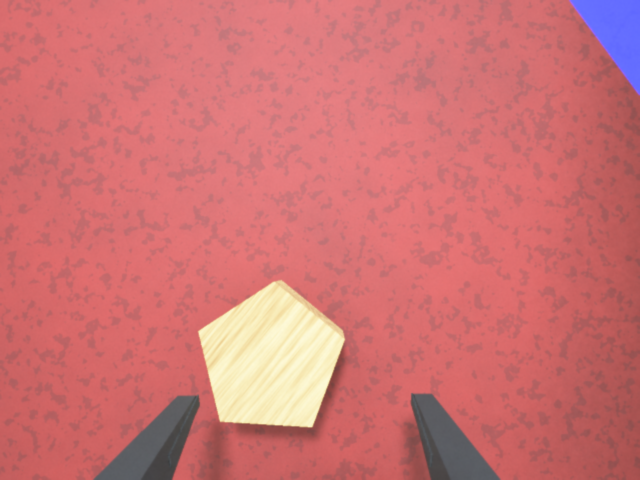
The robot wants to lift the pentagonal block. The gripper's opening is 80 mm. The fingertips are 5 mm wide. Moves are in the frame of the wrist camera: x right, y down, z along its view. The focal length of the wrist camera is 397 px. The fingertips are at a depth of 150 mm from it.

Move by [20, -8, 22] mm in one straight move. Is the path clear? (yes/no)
no

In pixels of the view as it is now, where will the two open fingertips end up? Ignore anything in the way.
[261, 360] and [446, 358]

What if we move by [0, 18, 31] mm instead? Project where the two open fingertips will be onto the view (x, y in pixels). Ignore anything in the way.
[220, 412] and [395, 411]

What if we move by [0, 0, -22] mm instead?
[178, 427] and [426, 426]

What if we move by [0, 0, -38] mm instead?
[159, 453] and [441, 452]

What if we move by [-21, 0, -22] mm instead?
[115, 428] and [361, 426]

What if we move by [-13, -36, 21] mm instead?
[184, 296] and [369, 293]

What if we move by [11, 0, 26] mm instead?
[242, 376] and [422, 374]
